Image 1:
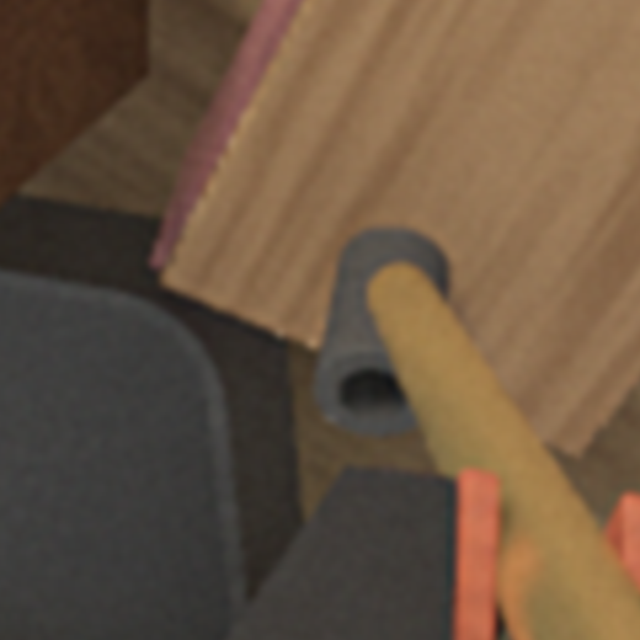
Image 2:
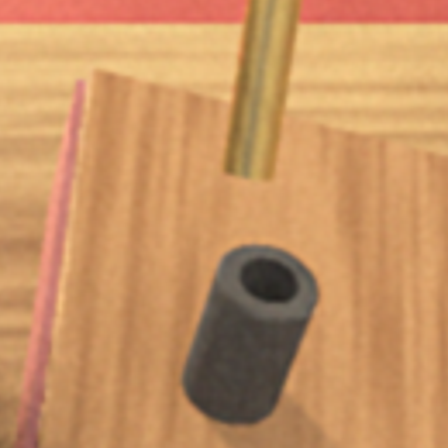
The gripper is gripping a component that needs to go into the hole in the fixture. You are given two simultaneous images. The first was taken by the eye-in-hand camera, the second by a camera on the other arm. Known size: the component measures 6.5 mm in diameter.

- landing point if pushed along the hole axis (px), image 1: [402, 284]
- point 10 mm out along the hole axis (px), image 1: [361, 464]
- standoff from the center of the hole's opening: 2.0 mm

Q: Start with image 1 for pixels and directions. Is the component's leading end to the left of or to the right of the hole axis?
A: right

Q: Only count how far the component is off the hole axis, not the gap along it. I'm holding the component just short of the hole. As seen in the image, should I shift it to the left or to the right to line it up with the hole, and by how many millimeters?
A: To the left, 1.1 mm

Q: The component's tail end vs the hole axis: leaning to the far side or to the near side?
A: near side

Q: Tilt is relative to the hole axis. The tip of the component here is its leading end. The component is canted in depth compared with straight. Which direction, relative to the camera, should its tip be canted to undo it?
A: Toward the camera
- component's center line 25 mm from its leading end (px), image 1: [425, 342]

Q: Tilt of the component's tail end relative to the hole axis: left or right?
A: right
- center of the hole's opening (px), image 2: [269, 280]

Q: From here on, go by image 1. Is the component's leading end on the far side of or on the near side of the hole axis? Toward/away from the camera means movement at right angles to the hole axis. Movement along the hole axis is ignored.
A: near side

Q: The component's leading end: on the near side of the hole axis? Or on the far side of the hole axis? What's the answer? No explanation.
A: near side
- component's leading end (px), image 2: [247, 175]
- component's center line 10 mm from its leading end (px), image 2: [259, 93]
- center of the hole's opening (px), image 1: [373, 395]
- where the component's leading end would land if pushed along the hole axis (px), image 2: [243, 186]
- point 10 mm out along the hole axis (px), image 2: [290, 222]
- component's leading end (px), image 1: [400, 297]

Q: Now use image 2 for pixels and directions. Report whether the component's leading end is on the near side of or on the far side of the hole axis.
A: far side

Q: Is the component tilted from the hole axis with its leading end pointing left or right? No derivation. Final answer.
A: right

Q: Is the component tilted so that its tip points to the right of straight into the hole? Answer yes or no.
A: yes
